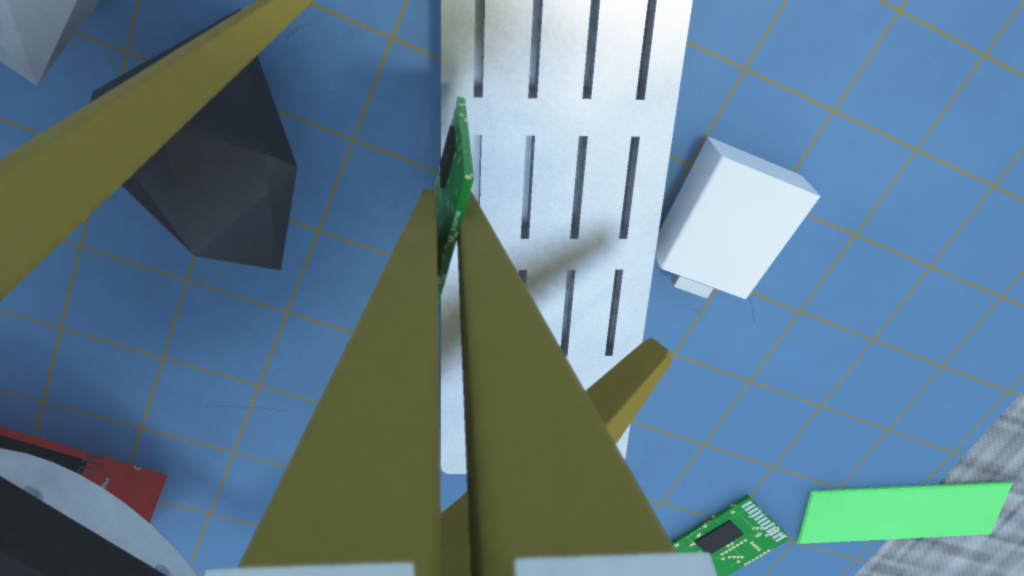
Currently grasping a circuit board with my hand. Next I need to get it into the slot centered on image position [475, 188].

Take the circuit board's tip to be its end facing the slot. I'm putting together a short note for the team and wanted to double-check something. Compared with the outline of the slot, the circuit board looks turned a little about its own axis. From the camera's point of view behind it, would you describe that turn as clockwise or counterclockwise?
Clockwise

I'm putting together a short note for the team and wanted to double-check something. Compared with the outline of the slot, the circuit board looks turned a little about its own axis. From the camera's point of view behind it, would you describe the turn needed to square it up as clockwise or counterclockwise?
Counterclockwise

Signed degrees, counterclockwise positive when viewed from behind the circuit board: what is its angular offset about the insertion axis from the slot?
-13.9

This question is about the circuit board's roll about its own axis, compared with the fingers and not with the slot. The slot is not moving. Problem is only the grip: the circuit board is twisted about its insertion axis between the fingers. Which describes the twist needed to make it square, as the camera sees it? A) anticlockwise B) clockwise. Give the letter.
A

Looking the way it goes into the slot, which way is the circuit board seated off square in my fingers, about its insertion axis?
Clockwise

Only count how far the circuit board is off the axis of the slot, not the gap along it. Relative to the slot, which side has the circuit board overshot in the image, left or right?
Left

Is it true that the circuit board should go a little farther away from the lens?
Yes

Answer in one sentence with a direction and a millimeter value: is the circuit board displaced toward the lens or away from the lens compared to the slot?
It is displaced 14 mm toward the lens.

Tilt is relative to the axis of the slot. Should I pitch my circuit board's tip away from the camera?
No.

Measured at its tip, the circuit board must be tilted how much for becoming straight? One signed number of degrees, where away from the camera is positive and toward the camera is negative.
-2.9°
